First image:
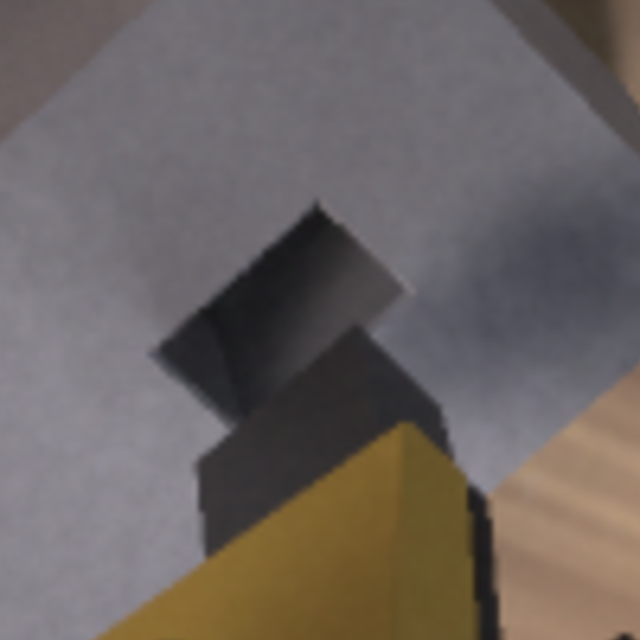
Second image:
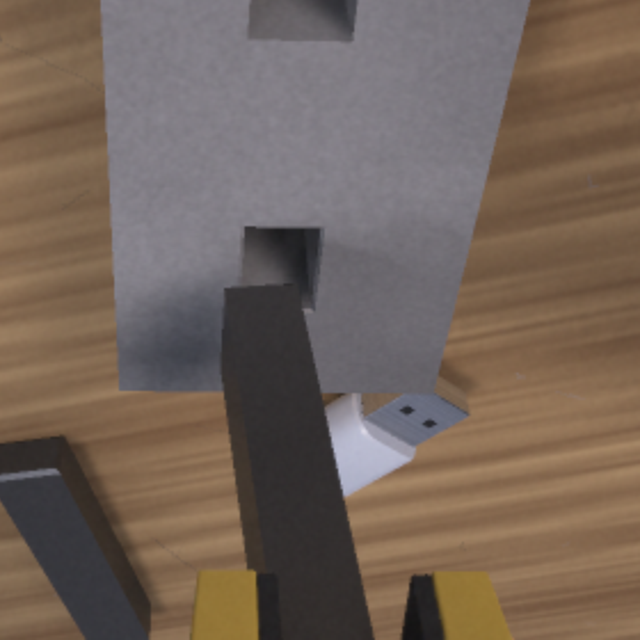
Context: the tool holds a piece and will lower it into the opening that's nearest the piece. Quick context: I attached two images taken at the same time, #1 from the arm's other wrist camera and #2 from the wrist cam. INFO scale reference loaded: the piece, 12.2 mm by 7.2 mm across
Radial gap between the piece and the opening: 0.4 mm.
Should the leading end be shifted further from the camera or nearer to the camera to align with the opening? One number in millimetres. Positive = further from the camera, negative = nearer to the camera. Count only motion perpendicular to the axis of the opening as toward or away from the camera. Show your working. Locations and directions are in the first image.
The first image: leading end at (317, 429), opening at (282, 323)
The second image: leading end at (256, 321), opening at (279, 271)
Let g be the gap along the axis, d the offset away from the first image's camera, and s the offset to the right in the first image
s ≈ -0.1 mm
In the first image it looks 6.3 mm out along the axis: 0.46 g + 0.89 d = 6.3
In the second image it looks 4.8 mm out along the axis: 0.76 g - 0.34 d + 0.56 s = 4.8
Solving: g = 7.8 mm, d = 3.1 mm
Answer: -3.1
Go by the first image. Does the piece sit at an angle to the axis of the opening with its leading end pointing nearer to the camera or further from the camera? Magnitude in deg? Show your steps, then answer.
If it were straight, the piece would be seen about 29° from end-on
It's seen about 25° from end-on
Its tail end leans 29 - 25 = 4° nearer to the camera, so its leading end points further from the camera
Answer: further, 4°
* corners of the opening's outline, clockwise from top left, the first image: (156, 354), (319, 206), (409, 293), (247, 436)
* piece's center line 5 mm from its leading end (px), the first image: (323, 467)
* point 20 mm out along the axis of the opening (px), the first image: (339, 488)
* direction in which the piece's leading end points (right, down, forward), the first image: [-0.06, -0.42, 0.91]
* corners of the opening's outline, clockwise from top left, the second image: (244, 229), (321, 230), (311, 311), (239, 310)
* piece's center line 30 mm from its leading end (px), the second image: (308, 618)
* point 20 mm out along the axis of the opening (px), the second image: (289, 436)
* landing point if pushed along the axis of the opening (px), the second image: (254, 262)
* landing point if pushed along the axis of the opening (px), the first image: (295, 367)
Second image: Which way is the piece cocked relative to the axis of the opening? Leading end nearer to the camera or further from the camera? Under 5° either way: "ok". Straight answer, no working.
ok
